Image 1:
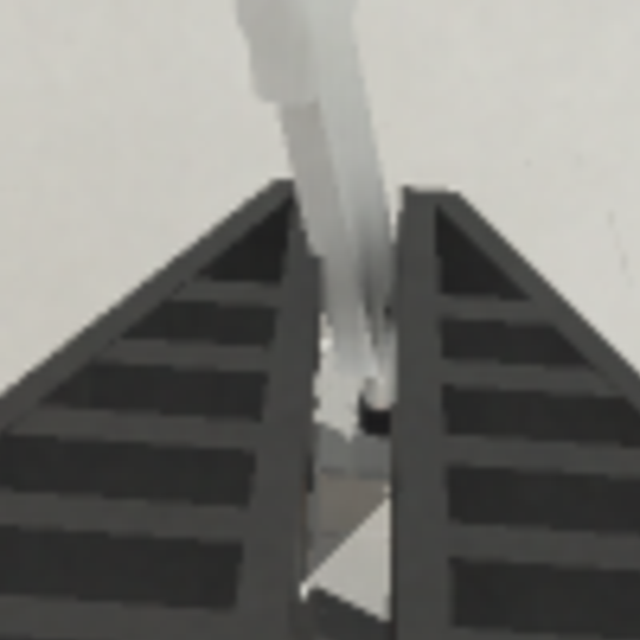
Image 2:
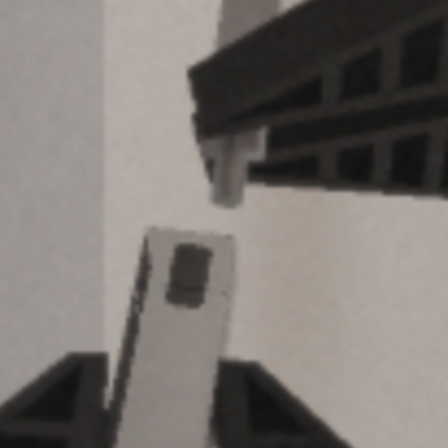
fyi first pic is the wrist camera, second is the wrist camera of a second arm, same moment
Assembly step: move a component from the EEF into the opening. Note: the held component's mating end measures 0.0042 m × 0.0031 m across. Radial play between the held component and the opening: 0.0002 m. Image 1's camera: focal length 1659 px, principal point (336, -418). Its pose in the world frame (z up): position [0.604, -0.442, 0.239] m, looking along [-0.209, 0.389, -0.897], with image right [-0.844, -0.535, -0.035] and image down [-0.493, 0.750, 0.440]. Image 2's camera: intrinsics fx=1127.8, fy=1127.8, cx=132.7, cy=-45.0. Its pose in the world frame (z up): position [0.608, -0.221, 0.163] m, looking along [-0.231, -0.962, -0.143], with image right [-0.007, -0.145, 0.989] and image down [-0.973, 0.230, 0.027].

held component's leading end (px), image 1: (384, 385)
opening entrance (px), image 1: (380, 409)
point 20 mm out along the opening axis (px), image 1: (395, 237)
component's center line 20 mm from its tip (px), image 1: (344, 200)
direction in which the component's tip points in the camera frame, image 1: [0.15, 0.86, 0.48]
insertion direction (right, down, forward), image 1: [-0.04, 0.87, 0.50]
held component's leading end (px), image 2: (225, 202)
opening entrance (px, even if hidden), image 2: (192, 251)
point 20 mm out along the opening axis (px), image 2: (215, 121)
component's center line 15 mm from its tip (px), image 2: (238, 97)
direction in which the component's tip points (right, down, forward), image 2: [-0.16, 0.81, -0.57]
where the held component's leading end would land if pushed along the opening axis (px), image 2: (217, 254)
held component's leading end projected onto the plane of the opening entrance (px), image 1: (379, 446)

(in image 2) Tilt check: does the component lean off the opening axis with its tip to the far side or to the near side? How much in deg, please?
far side, 11°

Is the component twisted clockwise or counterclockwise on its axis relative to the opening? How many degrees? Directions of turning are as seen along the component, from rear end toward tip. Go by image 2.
Unclear from this view: probably between 18° clockwise and 12° counterclockwise. I'd look again from closer, or from another side.

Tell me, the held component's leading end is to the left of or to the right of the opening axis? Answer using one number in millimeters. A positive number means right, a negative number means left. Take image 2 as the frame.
3

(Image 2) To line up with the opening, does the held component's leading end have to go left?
yes

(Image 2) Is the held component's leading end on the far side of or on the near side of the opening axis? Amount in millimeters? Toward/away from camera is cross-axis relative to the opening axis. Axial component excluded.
0 mm

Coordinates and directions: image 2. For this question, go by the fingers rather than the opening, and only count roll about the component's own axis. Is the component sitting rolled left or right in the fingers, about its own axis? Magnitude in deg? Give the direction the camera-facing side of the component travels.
Unclear from this view: probably between 24° left and 5° right. I'd look again from closer, or from another side.
